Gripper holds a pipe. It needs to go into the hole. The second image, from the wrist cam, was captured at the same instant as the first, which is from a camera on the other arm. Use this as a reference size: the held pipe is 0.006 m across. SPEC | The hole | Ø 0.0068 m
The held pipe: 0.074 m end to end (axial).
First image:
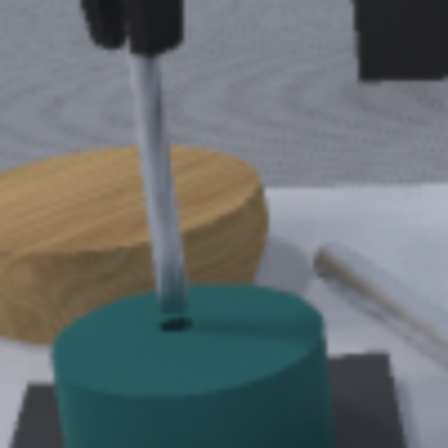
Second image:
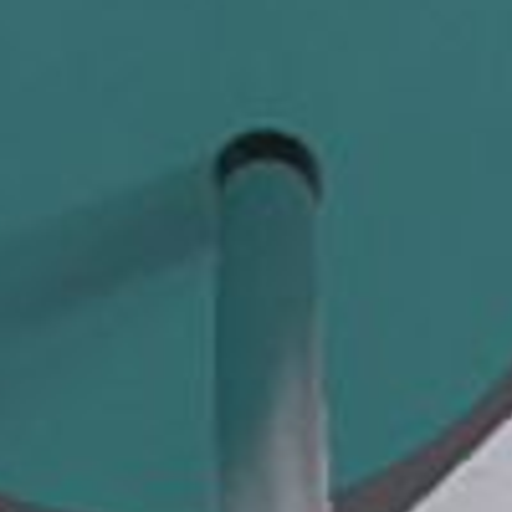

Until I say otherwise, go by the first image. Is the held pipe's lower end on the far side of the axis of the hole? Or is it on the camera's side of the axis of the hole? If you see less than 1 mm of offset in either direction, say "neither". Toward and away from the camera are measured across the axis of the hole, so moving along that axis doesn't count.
neither
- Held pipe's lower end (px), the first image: [174, 308]
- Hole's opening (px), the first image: [176, 324]
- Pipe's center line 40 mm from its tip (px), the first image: [150, 117]
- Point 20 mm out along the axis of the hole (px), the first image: [164, 231]
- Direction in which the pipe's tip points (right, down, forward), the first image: [0.09, 0.95, 0.30]
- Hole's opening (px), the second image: [264, 181]
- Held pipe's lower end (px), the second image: [265, 205]
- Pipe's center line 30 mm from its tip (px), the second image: [269, 439]
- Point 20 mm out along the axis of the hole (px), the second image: [267, 324]
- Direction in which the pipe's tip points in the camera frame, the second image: [-0.02, -0.34, 0.94]
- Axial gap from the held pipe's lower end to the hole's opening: 3.6 mm
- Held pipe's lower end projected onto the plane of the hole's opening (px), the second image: [264, 181]
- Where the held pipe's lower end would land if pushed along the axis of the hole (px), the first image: [176, 324]
